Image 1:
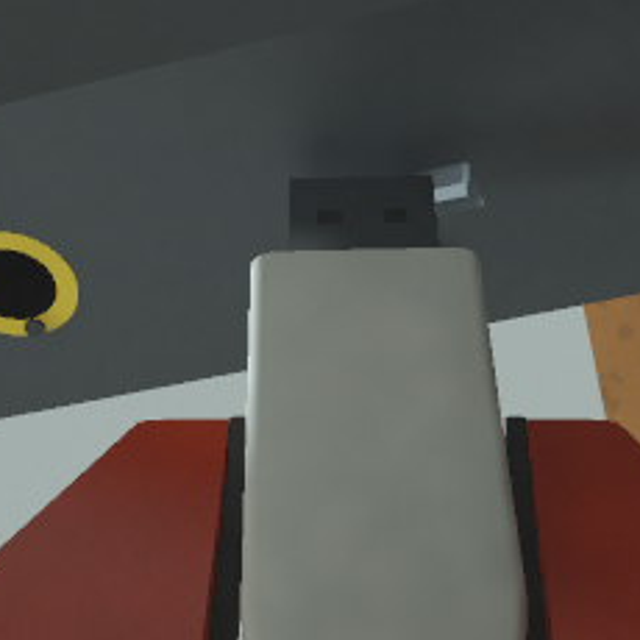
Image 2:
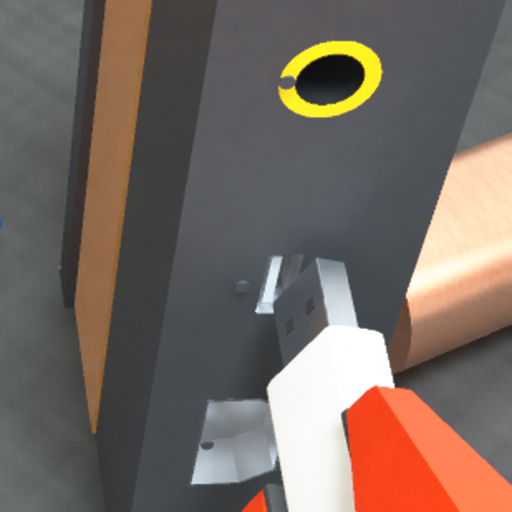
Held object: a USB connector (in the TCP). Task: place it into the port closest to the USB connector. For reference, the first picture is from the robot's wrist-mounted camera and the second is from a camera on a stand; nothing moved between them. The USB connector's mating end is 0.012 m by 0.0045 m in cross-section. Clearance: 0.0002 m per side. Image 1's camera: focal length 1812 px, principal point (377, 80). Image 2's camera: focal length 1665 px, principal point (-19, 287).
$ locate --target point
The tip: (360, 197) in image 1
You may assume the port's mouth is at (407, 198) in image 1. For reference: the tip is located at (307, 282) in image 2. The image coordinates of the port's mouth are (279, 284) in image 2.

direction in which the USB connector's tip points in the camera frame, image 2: [-0.06, -0.84, 0.54]
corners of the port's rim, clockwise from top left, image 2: (269, 255), (304, 253), (289, 312), (255, 313)
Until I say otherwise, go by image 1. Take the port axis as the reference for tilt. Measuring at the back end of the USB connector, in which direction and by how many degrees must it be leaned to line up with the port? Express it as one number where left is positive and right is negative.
+7°
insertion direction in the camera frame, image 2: [-0.07, -0.76, 0.64]
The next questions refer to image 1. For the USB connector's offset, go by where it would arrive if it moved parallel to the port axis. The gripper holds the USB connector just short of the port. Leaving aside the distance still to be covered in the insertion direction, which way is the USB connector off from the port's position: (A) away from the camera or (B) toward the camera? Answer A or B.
B
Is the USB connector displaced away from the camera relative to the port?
No
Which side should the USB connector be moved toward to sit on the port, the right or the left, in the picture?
right
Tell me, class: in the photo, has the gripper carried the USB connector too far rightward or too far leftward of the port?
It has carried it too far leftward.
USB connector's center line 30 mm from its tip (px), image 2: (347, 483)
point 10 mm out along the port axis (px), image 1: (397, 276)
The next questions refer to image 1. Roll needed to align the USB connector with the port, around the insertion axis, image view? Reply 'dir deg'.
ccw 19
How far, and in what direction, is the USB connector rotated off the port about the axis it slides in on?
19 degrees clockwise
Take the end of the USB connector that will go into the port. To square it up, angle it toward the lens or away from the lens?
Toward the lens
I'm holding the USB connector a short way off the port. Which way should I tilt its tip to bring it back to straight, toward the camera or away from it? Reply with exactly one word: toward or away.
toward
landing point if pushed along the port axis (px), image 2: (303, 269)
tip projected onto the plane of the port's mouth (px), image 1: (363, 180)
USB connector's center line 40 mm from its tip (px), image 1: (380, 561)
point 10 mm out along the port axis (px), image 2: (293, 341)
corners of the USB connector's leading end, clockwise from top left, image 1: (287, 176), (432, 173), (431, 217), (289, 220)
